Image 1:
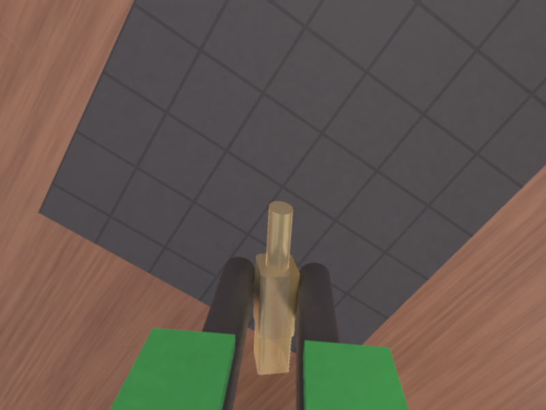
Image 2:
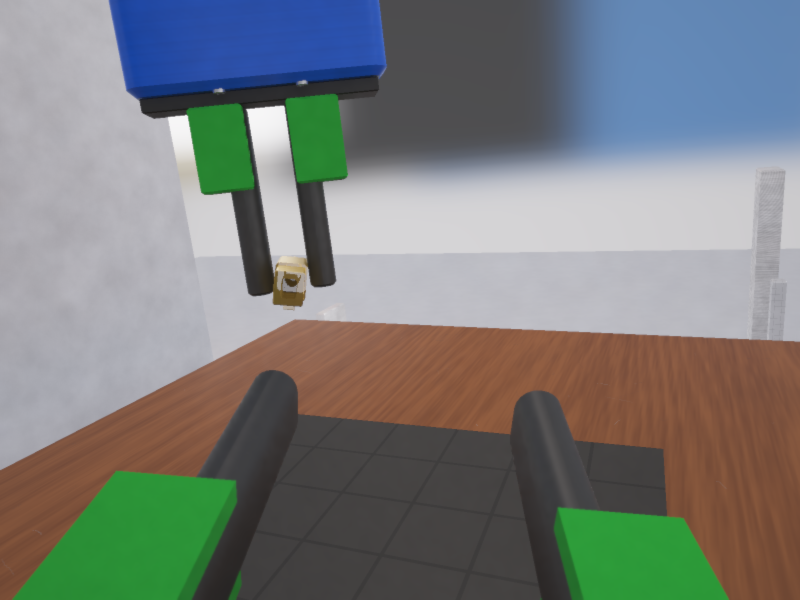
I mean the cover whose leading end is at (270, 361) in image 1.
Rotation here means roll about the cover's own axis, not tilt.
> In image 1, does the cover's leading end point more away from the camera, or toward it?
Away
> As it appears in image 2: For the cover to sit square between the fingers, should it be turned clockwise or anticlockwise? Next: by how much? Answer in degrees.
Anticlockwise, 13 deg
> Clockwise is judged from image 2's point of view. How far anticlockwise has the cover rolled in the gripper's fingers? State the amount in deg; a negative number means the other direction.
-13
